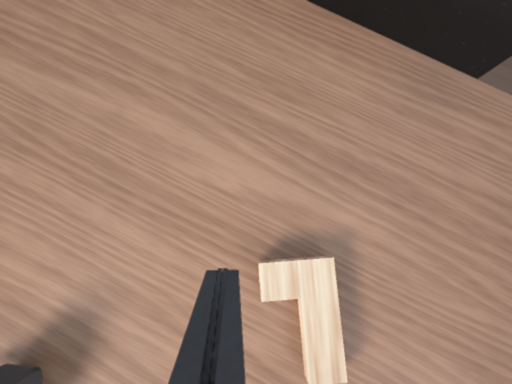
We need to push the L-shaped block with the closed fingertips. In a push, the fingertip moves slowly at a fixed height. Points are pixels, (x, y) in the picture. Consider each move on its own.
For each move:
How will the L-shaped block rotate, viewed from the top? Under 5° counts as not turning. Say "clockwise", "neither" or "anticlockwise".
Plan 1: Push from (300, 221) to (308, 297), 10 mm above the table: neither
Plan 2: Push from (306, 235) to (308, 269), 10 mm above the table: neither
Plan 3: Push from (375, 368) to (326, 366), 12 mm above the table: clockwise
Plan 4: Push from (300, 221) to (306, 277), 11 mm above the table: neither
